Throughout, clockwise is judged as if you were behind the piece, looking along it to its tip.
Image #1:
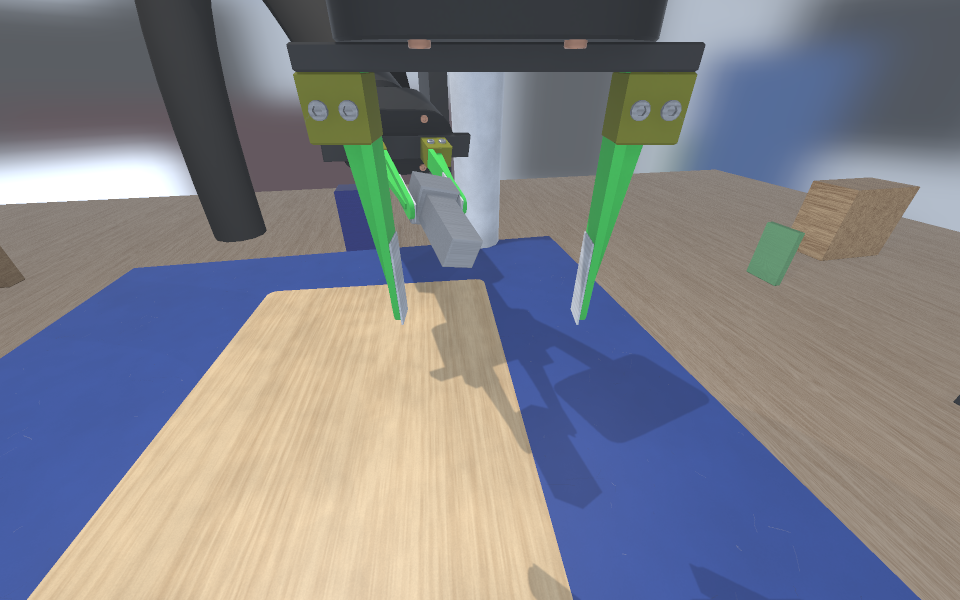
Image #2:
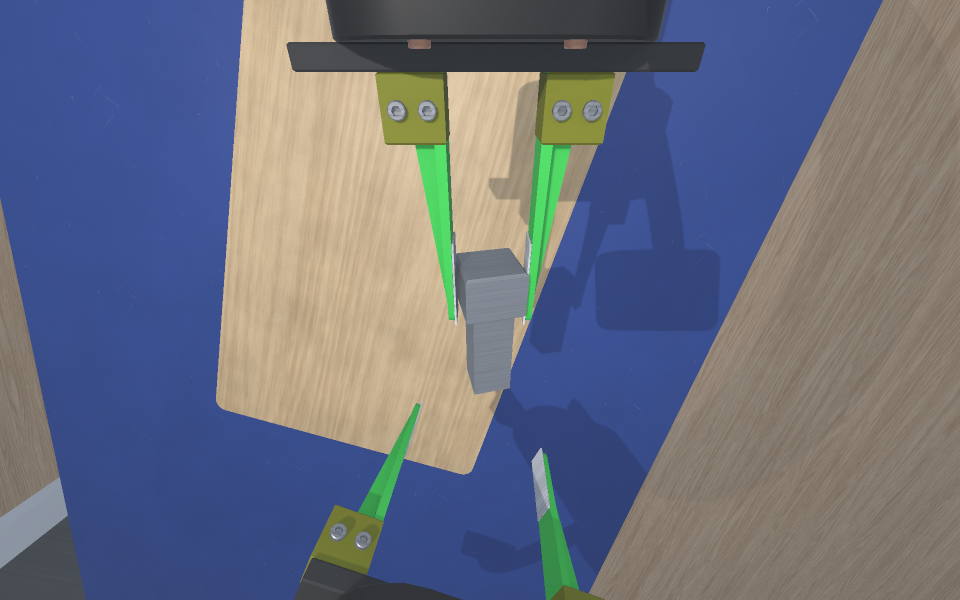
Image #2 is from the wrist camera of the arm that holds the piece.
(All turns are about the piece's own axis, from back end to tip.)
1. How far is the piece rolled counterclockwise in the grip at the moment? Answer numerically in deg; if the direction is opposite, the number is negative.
+13.4
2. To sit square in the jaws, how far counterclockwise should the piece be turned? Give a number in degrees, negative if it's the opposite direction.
-13.4
